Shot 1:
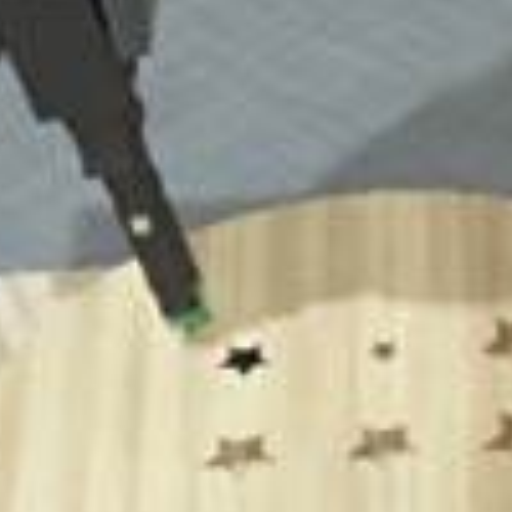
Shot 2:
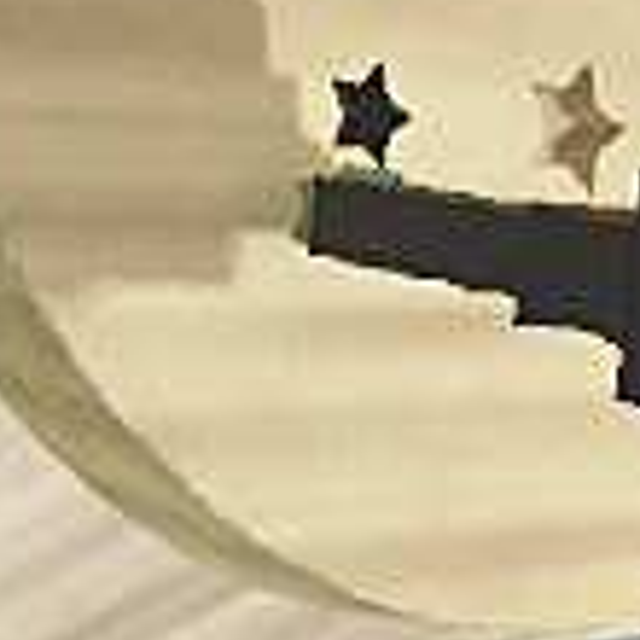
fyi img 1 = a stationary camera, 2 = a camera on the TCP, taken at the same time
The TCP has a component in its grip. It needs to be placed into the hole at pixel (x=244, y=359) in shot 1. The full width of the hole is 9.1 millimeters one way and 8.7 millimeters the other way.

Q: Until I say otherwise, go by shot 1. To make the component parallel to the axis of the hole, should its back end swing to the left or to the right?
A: right
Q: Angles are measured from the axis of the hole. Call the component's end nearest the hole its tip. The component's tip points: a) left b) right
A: b
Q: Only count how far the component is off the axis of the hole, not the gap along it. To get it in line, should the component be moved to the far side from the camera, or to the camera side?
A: To the camera side, 8.4 mm.
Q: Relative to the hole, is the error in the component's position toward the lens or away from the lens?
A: Away from the lens
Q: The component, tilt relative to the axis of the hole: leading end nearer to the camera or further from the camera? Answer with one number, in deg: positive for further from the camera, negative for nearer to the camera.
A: -4
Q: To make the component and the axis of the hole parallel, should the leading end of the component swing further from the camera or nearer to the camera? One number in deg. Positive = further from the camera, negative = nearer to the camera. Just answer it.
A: +4
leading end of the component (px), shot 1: (192, 322)
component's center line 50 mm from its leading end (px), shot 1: (80, 59)
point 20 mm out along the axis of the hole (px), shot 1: (223, 260)
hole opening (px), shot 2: (368, 115)
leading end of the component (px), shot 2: (325, 211)
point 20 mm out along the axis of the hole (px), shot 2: (528, 95)
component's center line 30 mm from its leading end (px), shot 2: (567, 258)
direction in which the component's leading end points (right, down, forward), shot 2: [-0.66, -0.17, 0.73]
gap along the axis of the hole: 0.28 cm
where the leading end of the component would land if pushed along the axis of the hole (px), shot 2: (304, 212)
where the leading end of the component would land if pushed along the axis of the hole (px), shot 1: (195, 336)
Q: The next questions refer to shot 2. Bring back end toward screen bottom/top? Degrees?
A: Toward screen top, 9°
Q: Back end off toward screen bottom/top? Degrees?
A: Toward screen bottom, 9°
